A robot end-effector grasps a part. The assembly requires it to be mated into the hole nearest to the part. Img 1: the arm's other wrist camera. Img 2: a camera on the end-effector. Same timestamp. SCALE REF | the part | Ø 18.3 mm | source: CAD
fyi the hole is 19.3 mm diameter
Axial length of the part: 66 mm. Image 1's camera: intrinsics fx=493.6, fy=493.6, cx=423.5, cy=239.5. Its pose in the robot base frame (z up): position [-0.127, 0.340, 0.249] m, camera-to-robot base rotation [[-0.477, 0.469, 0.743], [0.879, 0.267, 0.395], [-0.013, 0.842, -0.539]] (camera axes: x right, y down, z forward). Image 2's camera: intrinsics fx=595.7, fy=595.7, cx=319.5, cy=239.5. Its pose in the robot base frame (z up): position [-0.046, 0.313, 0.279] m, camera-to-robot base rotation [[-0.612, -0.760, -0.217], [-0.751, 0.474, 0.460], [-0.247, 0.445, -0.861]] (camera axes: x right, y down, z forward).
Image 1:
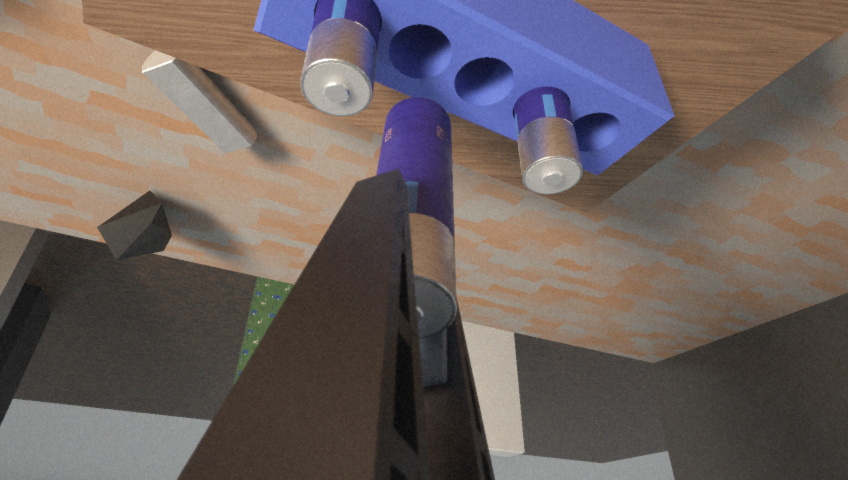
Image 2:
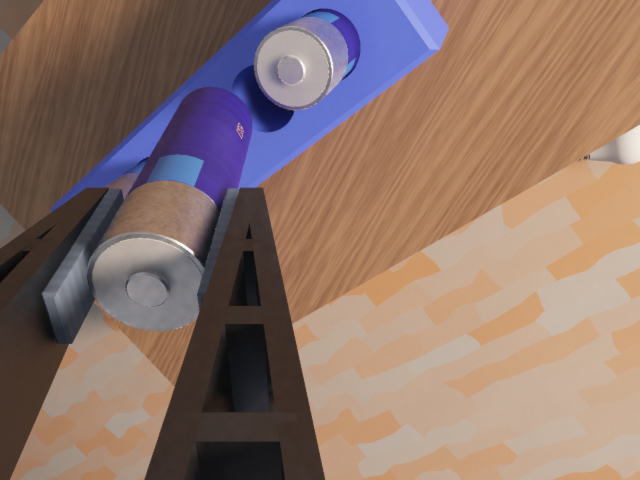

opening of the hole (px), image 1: (420, 52)
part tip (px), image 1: (418, 127)
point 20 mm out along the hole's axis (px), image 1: (419, 98)
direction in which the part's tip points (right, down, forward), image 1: [0.03, -0.67, 0.74]
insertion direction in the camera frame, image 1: [0.01, -0.84, 0.54]
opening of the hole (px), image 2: (263, 99)
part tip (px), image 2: (214, 123)
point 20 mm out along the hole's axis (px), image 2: (237, 118)
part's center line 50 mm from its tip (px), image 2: (170, 232)
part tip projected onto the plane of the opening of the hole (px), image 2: (255, 95)
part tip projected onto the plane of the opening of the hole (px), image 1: (419, 59)
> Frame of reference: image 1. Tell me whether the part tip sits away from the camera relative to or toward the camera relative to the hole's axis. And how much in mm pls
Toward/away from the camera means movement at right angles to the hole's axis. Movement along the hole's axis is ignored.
away, 2.4 mm
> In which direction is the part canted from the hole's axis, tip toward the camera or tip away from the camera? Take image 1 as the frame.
away
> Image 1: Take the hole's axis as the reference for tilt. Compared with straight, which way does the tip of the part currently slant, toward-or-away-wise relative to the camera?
Away from the camera
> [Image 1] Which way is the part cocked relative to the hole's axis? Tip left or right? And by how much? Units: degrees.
right, 1°
